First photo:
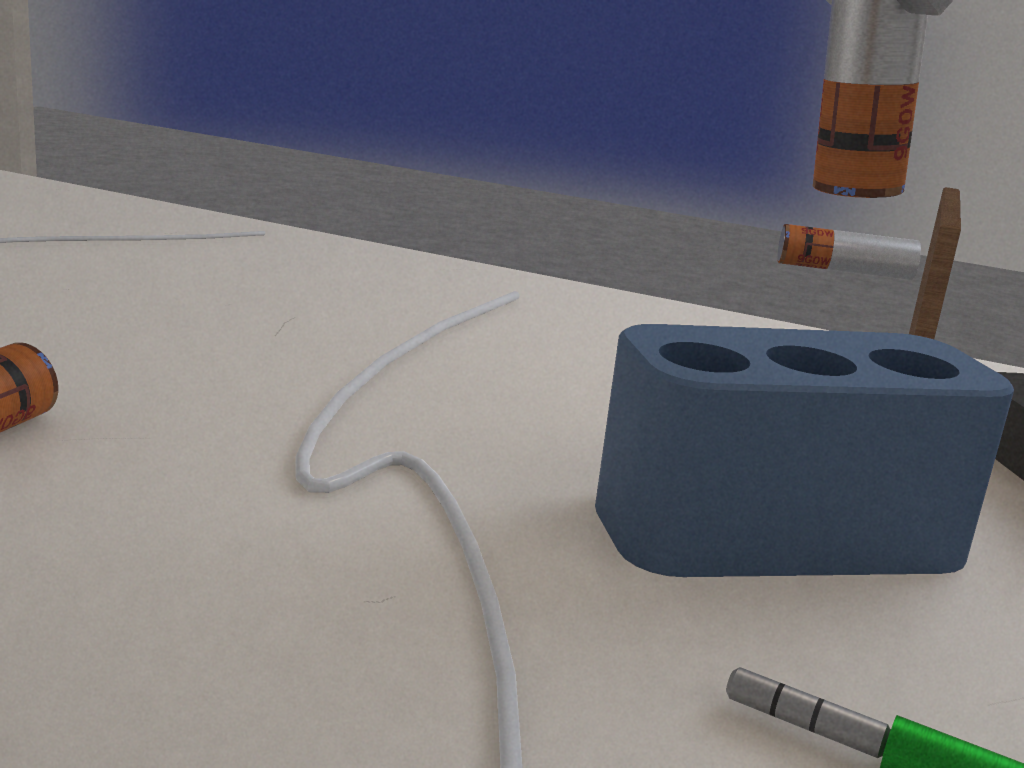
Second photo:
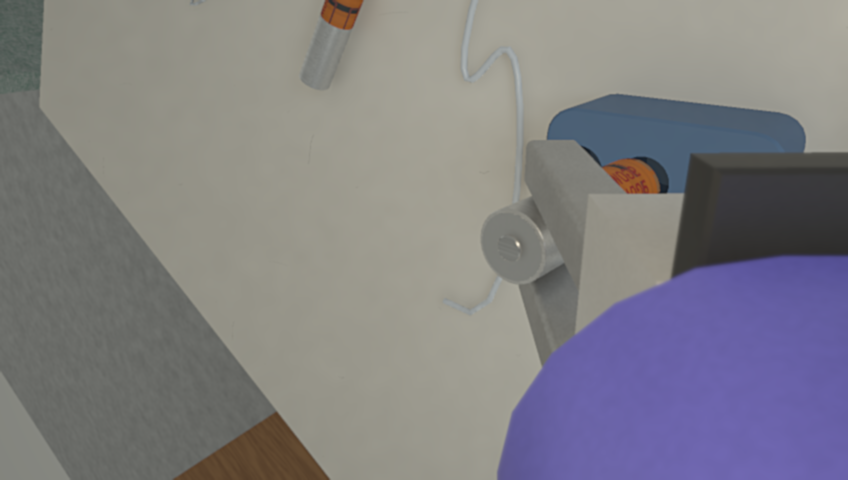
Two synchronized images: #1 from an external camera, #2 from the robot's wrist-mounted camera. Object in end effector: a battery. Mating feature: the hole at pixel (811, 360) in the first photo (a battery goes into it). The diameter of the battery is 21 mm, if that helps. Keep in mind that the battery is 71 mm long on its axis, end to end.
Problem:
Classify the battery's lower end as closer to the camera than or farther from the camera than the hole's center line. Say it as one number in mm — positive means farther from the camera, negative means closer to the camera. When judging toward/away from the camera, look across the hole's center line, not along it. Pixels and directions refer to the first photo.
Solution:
+12.3
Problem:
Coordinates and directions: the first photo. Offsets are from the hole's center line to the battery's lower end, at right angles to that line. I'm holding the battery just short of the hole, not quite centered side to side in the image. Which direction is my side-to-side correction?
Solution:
Leftward.
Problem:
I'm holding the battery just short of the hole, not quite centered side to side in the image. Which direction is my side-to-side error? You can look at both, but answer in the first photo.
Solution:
Rightward.
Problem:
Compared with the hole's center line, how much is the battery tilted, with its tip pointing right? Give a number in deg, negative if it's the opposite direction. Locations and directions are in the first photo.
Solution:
+5
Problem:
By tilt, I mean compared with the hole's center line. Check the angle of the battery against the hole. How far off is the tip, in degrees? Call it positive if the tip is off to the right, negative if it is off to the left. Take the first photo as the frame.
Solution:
+5°
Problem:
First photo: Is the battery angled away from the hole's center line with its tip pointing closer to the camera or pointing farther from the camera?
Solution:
farther
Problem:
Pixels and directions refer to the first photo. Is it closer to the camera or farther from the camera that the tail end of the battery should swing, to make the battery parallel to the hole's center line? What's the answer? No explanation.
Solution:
farther
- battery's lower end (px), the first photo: (857, 189)
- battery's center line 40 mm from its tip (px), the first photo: (878, 13)
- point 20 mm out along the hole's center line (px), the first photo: (827, 280)
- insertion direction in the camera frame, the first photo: [-0.10, 0.93, 0.34]
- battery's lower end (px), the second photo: (629, 188)
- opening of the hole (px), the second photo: (641, 182)
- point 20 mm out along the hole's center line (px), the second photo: (623, 195)
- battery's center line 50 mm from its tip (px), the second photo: (551, 227)
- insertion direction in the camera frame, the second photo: [0.60, -0.30, 0.74]
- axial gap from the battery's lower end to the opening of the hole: 40.1 mm
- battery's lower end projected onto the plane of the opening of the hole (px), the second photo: (666, 163)
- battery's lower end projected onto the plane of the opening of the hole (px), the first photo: (824, 348)
